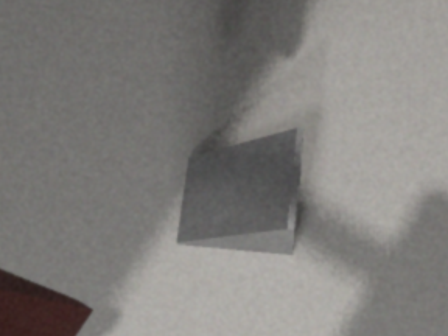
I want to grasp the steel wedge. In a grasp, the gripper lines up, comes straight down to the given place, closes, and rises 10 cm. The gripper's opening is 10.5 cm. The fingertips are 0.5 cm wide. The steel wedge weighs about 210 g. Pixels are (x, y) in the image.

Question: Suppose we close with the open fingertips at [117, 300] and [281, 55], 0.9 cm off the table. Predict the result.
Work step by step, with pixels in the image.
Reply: Way in: clear.
The fingers overlap it by 0.5 cm from their tips.
They meet a corner or a slope.
That's too steep for friction to hold.
Answer: It slips out as the fingers close.
